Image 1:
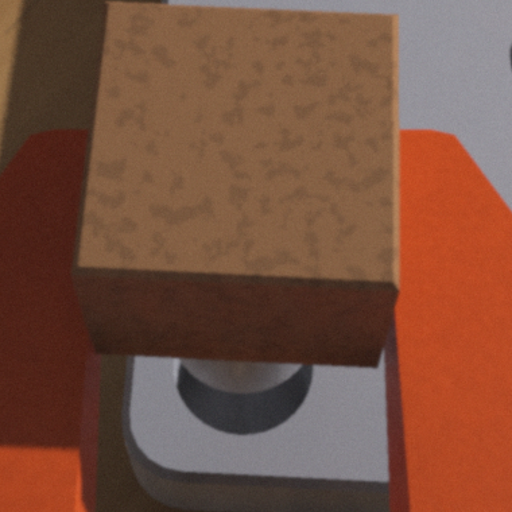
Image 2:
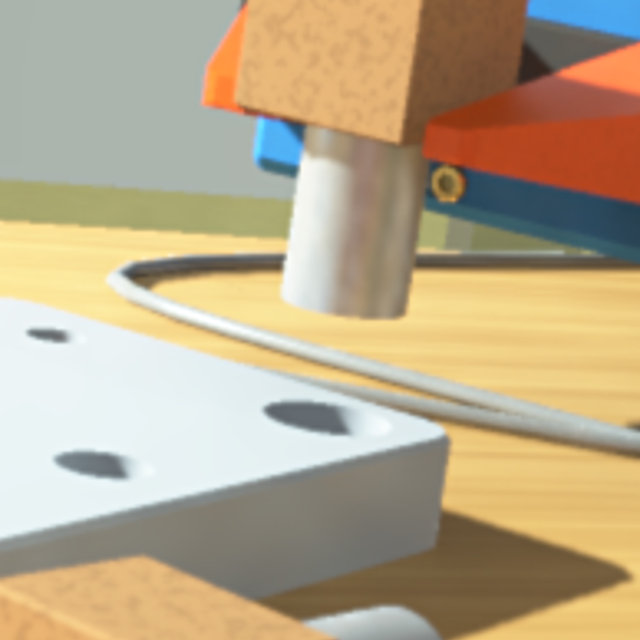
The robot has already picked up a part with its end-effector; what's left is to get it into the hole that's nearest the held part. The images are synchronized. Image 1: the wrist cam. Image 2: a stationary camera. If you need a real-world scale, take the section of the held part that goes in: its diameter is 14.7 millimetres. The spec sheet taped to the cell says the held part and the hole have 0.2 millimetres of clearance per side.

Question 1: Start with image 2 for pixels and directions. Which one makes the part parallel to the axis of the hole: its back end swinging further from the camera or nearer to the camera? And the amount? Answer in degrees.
0°
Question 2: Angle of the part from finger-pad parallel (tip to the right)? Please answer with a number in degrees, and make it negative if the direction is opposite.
0
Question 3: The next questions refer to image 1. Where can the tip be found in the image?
(242, 321)
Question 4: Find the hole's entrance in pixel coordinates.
(243, 366)
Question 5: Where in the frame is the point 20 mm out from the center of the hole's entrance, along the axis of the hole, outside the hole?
(243, 297)
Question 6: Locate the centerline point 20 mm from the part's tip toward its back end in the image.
(242, 240)
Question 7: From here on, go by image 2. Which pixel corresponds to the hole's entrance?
(326, 418)
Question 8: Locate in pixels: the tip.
(344, 304)
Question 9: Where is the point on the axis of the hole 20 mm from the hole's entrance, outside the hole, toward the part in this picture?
(351, 251)
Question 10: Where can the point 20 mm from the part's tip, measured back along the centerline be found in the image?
(369, 135)
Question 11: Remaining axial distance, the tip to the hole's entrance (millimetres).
14 mm
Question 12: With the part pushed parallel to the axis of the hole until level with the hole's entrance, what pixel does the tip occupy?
(326, 418)
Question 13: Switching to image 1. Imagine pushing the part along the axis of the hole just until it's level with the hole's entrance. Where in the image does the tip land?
(242, 366)
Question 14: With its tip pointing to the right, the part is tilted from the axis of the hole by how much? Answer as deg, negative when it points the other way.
0
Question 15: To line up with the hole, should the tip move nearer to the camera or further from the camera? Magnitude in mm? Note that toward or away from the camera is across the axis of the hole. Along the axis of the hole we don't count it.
0 mm
